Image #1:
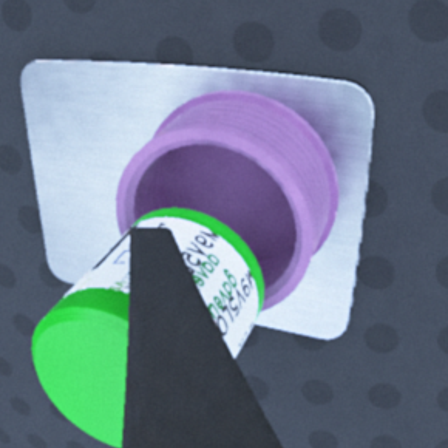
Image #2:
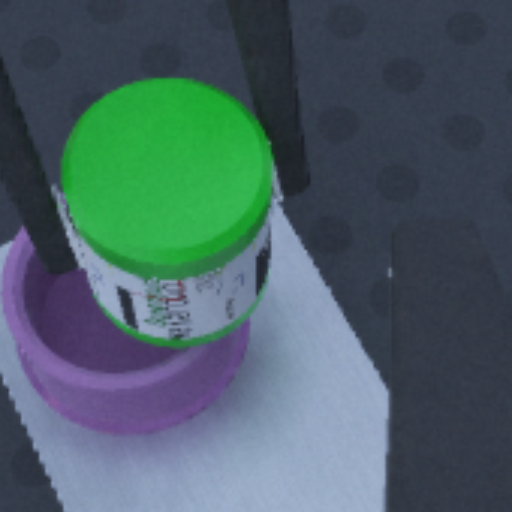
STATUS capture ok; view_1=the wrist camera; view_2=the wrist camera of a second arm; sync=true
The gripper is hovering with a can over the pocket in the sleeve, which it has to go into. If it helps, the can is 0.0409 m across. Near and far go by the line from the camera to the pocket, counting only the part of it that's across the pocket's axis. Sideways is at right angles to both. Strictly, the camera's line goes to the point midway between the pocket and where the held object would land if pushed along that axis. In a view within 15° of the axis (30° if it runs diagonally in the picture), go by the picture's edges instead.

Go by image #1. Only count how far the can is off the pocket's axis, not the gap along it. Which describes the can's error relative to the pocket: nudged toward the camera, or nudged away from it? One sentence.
It's nudged away from the camera.

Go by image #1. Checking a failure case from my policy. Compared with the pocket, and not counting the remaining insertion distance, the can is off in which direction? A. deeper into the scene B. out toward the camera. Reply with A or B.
A

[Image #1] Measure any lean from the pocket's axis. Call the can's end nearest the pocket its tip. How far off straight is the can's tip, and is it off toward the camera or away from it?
3°, toward the camera

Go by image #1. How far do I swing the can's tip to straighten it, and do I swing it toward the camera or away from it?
3°, away from the camera

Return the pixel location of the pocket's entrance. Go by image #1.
(209, 228)

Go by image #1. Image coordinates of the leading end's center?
(193, 273)

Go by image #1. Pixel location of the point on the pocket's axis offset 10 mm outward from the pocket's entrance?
(195, 247)

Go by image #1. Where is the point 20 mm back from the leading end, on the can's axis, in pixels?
(161, 317)

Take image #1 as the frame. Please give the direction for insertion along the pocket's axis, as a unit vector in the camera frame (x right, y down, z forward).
[0.48, -0.54, 0.70]

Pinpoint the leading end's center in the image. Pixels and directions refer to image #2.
(180, 267)

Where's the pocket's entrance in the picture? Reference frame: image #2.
(118, 279)

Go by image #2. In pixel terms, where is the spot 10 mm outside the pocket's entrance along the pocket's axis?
(111, 260)

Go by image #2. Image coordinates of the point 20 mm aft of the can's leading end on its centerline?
(175, 227)

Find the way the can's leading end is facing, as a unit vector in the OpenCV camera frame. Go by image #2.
[-0.05, 0.35, 0.93]

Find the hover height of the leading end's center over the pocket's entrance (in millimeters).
1.1

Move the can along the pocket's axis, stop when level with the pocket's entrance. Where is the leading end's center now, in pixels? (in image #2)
(180, 269)

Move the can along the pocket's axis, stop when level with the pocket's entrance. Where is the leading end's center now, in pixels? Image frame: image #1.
(194, 271)
